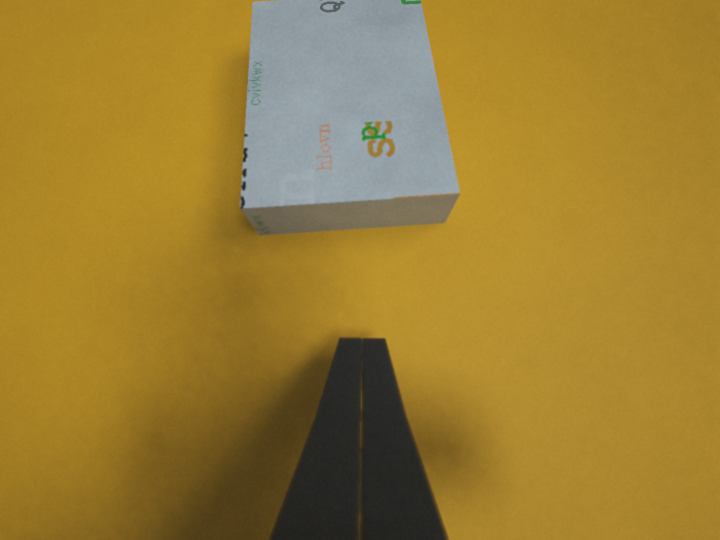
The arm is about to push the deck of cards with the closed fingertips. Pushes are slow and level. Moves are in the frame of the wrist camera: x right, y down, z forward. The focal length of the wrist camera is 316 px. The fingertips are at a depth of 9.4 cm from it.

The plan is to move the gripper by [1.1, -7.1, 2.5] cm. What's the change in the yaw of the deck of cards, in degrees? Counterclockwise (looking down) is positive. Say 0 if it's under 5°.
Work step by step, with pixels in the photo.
The push goes from [362, 349] to [391, 142].
In the photo, it goes mostly up.
The center of mass is at [344, 106]. Projected to the push's height, it's at [344, 111].
The push's line passes right of the center of mass.
Pushing up, right of the center of mass, turns it counterclockwise.
Answer: 12

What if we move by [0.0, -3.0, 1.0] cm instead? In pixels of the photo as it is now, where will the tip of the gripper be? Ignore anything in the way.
[362, 249]
